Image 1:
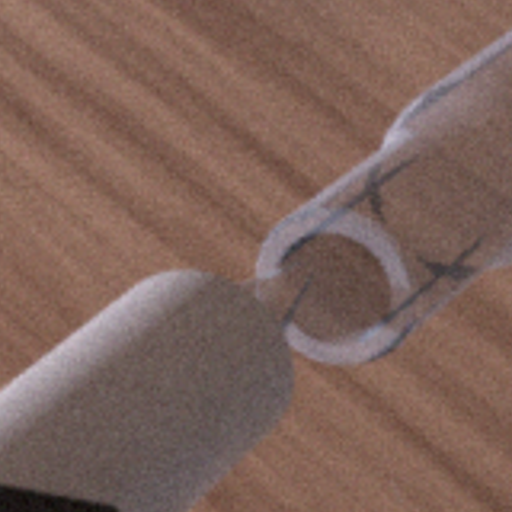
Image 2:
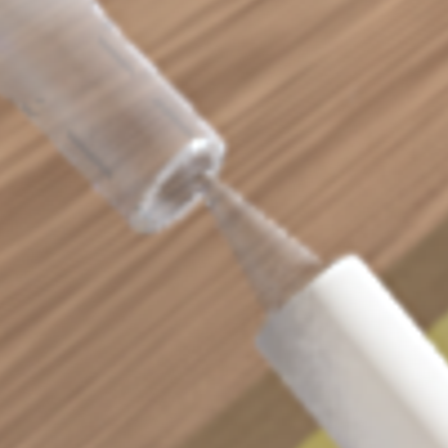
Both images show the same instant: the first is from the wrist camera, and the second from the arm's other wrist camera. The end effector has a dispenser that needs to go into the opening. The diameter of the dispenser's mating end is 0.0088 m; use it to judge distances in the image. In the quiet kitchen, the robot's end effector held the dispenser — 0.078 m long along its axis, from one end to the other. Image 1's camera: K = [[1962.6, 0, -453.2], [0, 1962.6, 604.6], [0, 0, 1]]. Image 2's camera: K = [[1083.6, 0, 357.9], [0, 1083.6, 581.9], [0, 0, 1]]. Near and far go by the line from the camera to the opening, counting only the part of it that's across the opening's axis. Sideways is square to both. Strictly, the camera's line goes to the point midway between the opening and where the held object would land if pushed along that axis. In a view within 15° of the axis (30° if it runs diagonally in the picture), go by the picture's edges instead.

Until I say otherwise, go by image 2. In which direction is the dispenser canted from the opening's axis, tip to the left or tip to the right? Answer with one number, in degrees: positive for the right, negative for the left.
+4
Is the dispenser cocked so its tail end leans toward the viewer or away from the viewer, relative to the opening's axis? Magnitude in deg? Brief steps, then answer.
If it were straight, the dispenser would be seen about 70° from end-on
It's seen about 71° from end-on
Its tail end leans 71 - 70 = 1° away from the viewer, so its tip points toward the viewer
So: away, 1 degree
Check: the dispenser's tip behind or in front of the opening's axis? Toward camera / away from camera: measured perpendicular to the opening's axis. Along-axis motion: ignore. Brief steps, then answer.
Image 2: tip at (200, 175), opening at (180, 188)
Image 1: tip at (302, 272), opening at (332, 289)
Let g be the gap along the axis, d the offset away from image 2's camera, and s the offset to the right in image 2
s ≈ 2.5 mm
In image 2 it looks 0.5 mm out along the axis: 0.94 g + 0.35 d = 0.5
In image 1 it looks 0.8 mm out along the axis: 0.57 g - 0.65 d + 0.51 s = 0.8
Solving: g = 0.2 mm, d = 0.9 mm
So: behind
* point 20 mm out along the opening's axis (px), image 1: (200, 393)
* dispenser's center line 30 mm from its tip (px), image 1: (119, 430)
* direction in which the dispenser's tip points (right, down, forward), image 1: [0.66, -0.47, 0.59]
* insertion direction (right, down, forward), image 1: [0.70, -0.47, 0.54]
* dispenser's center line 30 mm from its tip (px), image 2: (377, 388)
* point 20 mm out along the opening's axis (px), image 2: (307, 323)
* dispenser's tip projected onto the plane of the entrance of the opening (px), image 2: (198, 174)
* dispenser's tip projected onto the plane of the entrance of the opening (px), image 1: (303, 271)
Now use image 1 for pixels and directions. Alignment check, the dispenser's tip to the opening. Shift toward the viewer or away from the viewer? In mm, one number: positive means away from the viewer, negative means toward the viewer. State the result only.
-0.9
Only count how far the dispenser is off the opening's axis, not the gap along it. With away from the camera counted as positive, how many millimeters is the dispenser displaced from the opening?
0.9 mm
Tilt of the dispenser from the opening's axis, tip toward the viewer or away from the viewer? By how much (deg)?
away, 3 degrees
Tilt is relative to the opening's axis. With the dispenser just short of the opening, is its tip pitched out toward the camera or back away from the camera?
Back away from the camera
